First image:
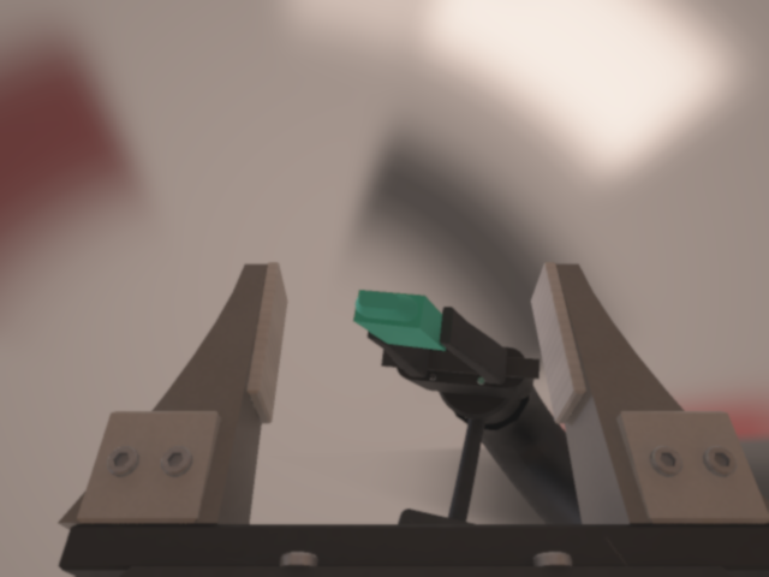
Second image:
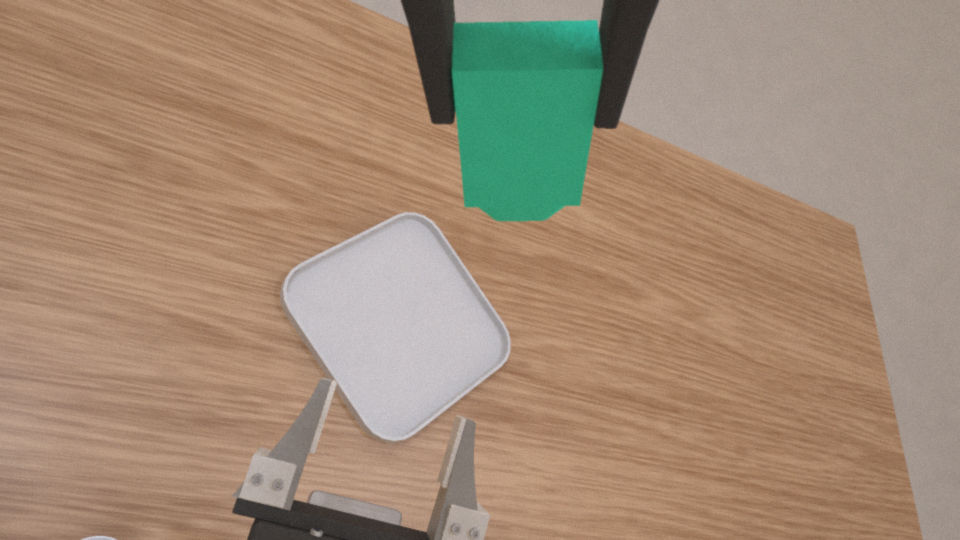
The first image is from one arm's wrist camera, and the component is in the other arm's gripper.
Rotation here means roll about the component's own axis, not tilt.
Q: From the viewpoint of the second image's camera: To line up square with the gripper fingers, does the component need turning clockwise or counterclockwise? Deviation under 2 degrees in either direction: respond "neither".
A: clockwise

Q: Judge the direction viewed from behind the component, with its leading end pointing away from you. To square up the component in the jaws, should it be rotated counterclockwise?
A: no

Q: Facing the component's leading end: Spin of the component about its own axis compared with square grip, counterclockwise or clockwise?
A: clockwise

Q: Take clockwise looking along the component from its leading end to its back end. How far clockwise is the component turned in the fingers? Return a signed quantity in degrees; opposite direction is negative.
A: +3.1

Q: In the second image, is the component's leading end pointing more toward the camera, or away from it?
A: away
